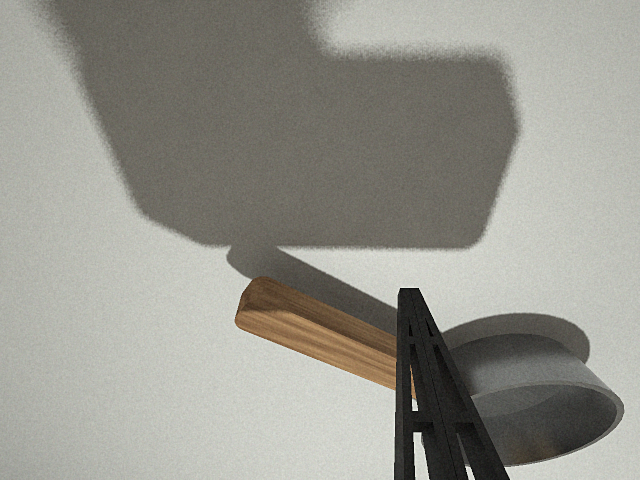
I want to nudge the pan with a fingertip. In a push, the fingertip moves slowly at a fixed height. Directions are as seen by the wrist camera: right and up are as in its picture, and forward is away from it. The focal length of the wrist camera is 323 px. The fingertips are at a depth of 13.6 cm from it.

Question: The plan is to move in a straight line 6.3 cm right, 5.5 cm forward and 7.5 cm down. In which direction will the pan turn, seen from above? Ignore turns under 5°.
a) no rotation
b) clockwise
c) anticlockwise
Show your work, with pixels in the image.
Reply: The push goes from (408, 291) to (490, 403).
In the image, it goes mostly down.
The center of mass is at (486, 390). Projected to the push's height, it's at (493, 408).
The push's line passes through the center of mass.
Pushing down, through the center of mass, slides it with almost no turn.
Answer: a
